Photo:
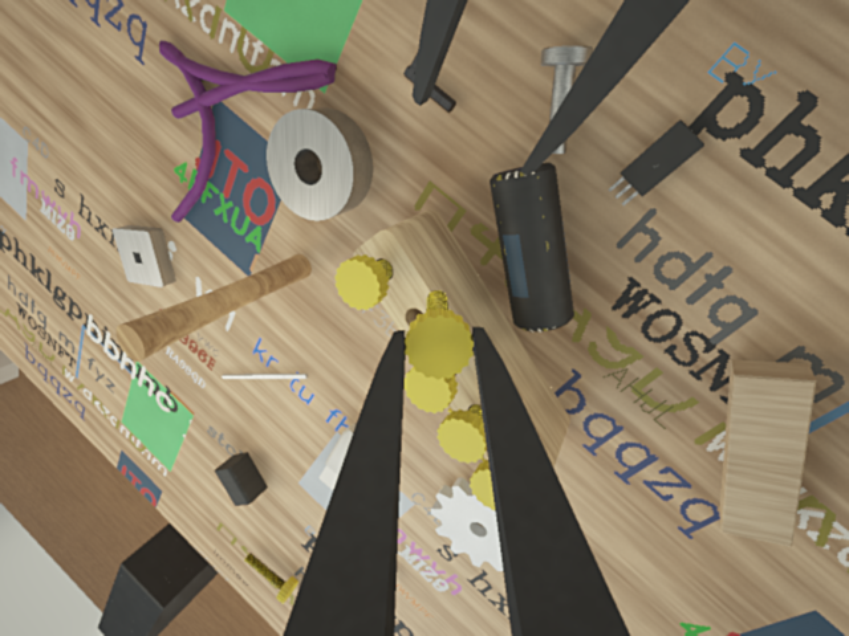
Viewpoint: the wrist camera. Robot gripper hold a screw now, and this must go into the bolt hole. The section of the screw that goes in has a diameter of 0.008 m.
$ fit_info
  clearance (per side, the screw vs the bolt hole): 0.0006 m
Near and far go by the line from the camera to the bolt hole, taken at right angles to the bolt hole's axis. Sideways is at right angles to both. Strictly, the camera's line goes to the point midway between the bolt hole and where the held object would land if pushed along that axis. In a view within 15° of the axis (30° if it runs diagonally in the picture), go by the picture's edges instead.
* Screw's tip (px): x=437, y=299
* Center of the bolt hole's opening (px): x=415, y=319
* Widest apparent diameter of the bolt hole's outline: 24 px
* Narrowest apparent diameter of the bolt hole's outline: 19 px
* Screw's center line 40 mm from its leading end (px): x=438, y=340
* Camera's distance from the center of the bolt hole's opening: 18.8 cm
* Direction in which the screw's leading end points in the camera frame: [0.03, -0.33, 0.94]
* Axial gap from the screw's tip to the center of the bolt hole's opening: 3 mm
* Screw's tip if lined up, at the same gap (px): x=411, y=321
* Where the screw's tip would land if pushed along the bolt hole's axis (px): x=440, y=296
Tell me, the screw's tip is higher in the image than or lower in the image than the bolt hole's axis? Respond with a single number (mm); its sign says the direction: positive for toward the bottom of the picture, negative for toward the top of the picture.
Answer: 0
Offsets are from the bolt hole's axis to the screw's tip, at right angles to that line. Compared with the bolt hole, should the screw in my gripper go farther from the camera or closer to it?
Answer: It should go farther from the camera.
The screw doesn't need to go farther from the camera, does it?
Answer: Yes, it does.
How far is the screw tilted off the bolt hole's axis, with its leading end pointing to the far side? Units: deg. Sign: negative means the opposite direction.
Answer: 22
